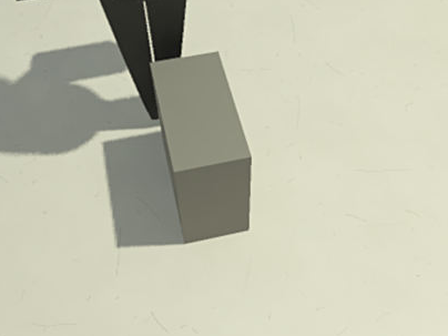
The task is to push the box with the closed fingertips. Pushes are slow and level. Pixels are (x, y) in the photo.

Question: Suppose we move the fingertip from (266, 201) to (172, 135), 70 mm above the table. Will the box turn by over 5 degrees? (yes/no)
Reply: yes

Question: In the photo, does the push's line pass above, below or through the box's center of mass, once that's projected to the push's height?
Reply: Below it

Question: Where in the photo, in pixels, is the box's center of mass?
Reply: (201, 149)

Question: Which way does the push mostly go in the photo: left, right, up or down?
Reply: left
